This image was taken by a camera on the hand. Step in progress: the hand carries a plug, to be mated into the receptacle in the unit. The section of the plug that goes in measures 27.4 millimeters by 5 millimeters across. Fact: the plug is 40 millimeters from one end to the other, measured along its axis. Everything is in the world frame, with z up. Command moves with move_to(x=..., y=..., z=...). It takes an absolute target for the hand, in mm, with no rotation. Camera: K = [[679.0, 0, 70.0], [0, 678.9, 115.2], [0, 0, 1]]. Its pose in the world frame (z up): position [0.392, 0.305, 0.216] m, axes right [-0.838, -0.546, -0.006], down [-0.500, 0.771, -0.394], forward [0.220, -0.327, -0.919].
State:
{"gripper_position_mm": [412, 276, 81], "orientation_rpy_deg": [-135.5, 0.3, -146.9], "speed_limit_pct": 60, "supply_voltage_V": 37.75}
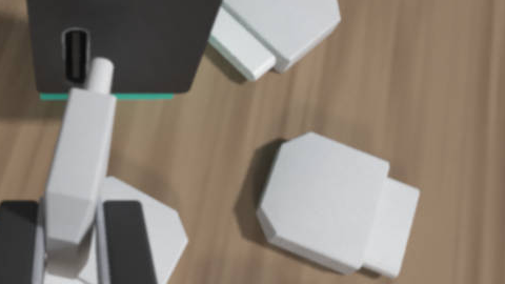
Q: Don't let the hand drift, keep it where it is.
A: move_to(x=412, y=276, z=81)
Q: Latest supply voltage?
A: 37.75 V
